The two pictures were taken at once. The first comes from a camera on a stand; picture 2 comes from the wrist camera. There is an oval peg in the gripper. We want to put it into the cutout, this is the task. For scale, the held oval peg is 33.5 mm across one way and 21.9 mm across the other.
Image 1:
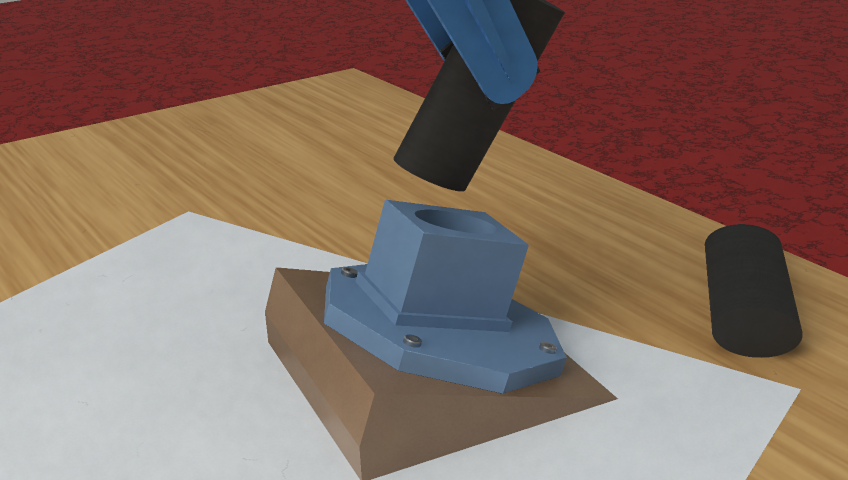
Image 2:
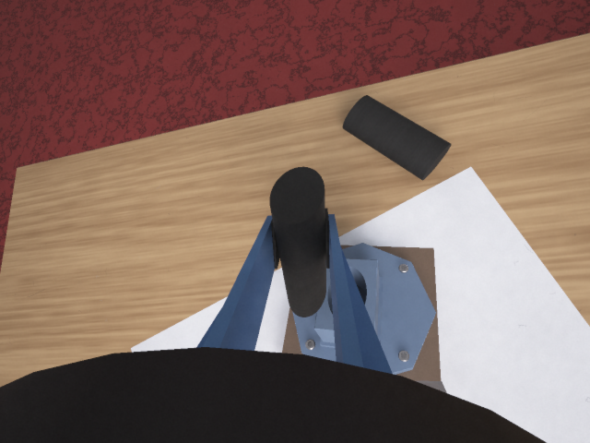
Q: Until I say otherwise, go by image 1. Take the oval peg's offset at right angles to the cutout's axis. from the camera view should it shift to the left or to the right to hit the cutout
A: to the right
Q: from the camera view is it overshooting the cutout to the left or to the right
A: to the left
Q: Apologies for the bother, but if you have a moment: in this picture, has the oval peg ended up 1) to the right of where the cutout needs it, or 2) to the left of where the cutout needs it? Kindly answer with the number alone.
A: 2
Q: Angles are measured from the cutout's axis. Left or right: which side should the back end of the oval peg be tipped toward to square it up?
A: Left
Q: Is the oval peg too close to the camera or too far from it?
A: Too far
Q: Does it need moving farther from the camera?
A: No.
